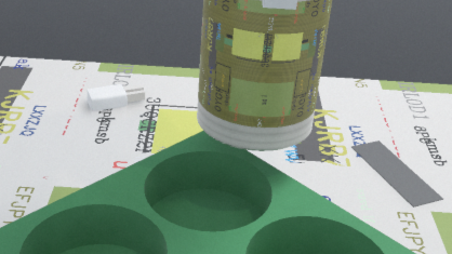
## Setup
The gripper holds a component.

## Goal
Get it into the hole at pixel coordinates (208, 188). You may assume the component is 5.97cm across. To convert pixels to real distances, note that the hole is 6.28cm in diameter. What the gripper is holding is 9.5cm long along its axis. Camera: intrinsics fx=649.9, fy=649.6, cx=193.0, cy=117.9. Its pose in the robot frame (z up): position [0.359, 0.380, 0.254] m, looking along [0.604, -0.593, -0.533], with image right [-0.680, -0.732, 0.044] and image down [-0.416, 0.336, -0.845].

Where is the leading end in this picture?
[253, 122]

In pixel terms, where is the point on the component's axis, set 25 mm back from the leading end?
[258, 79]

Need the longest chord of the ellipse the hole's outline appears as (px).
128

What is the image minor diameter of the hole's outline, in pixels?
79

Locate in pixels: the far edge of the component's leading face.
[254, 98]

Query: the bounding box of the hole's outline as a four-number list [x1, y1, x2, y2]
[144, 151, 271, 231]

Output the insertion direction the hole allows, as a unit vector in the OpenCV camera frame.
[-0.04, 0.85, 0.53]

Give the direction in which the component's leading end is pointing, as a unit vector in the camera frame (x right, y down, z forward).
[-0.05, 0.87, 0.49]

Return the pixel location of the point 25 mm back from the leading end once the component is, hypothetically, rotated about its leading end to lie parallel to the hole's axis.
[258, 80]

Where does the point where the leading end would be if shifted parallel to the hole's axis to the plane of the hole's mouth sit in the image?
[250, 150]

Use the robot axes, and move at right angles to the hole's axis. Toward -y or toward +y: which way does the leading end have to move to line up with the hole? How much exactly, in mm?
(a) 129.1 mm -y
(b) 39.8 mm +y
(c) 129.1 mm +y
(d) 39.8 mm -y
b

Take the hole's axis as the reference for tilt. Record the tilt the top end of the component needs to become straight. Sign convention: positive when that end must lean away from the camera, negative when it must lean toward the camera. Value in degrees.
-3°

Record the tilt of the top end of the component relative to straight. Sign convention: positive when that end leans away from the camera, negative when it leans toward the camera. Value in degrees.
3°

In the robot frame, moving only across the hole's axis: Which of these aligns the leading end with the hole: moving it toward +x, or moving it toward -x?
-x

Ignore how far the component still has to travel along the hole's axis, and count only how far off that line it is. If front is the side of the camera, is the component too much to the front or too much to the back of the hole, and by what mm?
Too much to the back, 35.5 mm.

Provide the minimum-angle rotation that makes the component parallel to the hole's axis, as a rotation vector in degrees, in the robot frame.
[-2, -2, 0]

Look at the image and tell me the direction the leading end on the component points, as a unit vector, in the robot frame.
[-0.04, 0.04, -1.00]

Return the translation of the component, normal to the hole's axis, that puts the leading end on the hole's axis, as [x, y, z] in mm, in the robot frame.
[-8.4, 39.8, 0.0]
